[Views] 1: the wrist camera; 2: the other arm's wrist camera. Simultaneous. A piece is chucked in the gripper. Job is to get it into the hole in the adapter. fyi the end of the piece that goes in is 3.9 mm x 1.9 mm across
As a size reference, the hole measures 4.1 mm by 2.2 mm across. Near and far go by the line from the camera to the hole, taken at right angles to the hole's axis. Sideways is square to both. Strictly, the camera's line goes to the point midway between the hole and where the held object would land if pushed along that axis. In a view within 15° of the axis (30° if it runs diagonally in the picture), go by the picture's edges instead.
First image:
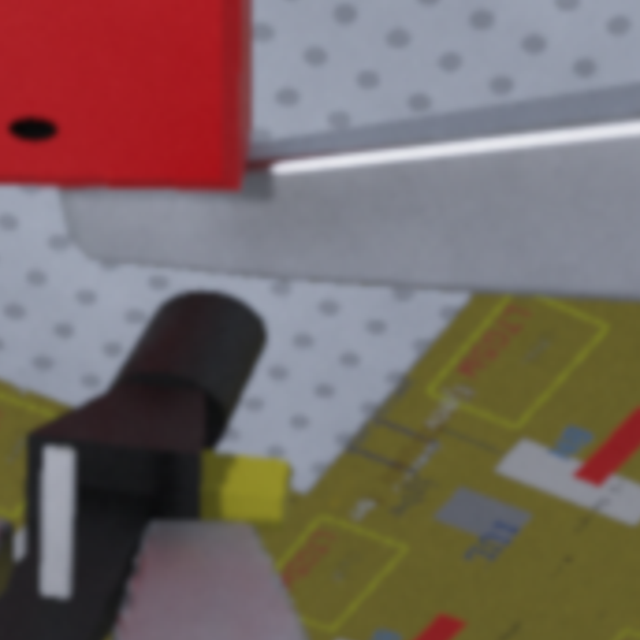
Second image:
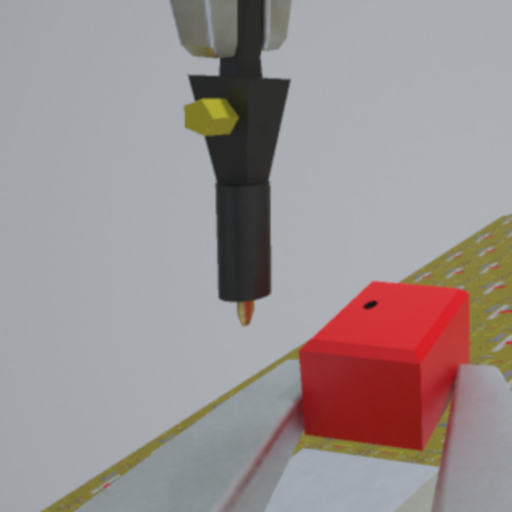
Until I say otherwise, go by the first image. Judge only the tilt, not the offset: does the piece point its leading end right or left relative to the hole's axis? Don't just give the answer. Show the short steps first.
Leading end at (220, 310)
50 mm back along its center line: (61, 604)
If it were straight, that would be at (154, 623)
The difference has a component of 93.6 px left
At about 16.87 px/mm, that's 93.6 / 16.87 = 5.5 mm
Its back end leans asin(5.5 / 50) = 6° that way, so its leading end points right
So: right

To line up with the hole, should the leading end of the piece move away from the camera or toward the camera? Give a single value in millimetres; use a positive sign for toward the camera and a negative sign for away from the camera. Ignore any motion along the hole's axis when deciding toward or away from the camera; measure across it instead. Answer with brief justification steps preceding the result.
The first image: leading end at (220, 310), hole at (33, 129)
The second image: leading end at (245, 324), hole at (370, 305)
Let g be the gap along the axis, d the offset away from the first image's camera, and s the offset to the right in the first image
s ≈ 19.1 mm
In the first image it looks 5.6 mm out along the axis: 0.33 g + 0.93 d - 0.16 s = 5.6
In the second image it looks -2.1 mm out along the axis: 0.93 g + 0.25 d - 0.28 s = -2.1
Solving: g = 1.1 mm, d = 8.9 mm
So: 8.9
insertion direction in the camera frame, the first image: [0.04, -0.33, 0.94]
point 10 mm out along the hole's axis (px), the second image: (367, 248)
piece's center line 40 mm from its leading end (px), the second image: (240, 57)
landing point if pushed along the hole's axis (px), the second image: (246, 332)
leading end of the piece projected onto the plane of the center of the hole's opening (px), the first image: (221, 304)

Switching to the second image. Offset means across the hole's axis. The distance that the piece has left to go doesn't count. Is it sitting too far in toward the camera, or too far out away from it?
Too far in toward the camera

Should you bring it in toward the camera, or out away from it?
Out away from it
